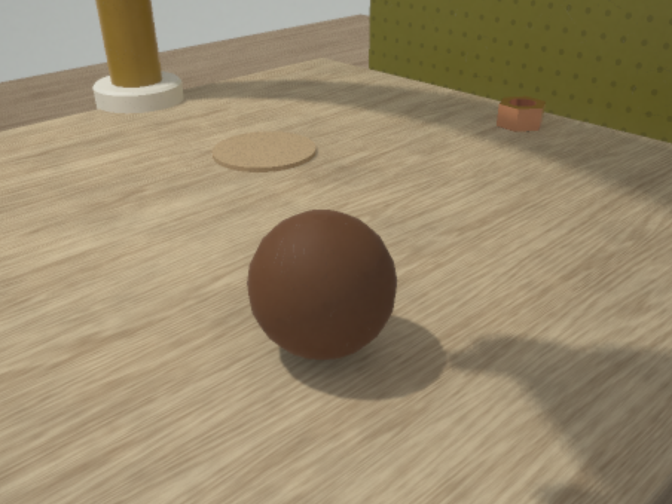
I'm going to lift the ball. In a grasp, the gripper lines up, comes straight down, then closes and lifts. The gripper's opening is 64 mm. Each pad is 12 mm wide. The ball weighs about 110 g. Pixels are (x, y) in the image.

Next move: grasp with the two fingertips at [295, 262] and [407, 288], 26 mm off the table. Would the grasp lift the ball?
No
